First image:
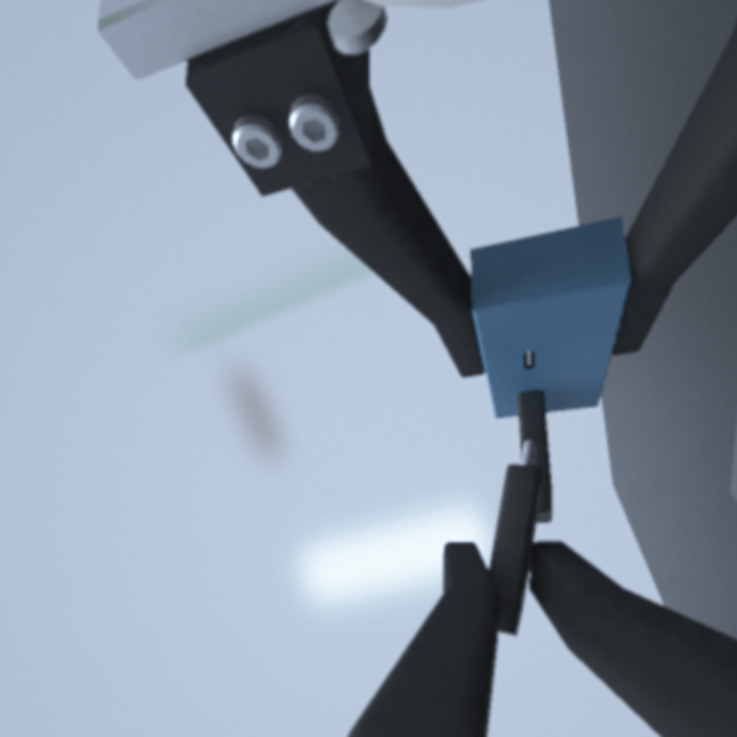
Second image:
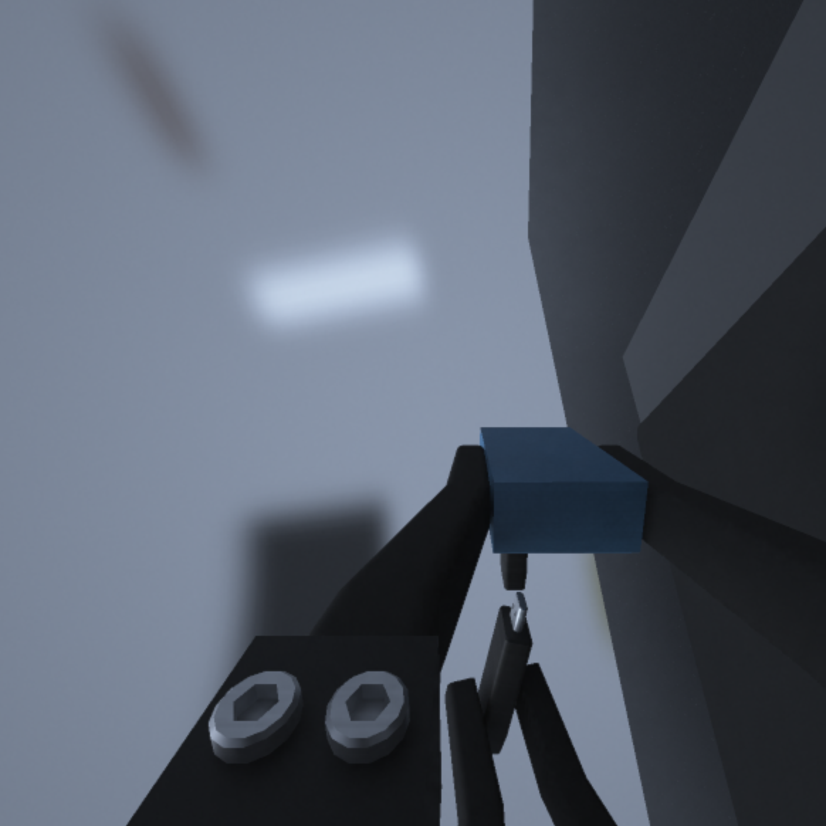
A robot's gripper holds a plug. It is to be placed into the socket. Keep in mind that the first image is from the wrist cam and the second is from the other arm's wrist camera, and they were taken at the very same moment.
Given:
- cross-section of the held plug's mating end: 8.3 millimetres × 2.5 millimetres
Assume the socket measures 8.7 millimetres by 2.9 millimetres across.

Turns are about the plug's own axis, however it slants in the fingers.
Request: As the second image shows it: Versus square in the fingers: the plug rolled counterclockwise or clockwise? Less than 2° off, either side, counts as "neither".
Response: Clockwise

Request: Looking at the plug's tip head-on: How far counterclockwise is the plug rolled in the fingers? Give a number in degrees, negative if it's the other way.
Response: -15.1

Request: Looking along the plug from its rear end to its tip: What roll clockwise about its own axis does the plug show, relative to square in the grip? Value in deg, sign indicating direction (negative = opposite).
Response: -15.1

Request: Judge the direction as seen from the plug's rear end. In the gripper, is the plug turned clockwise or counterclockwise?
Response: Counterclockwise
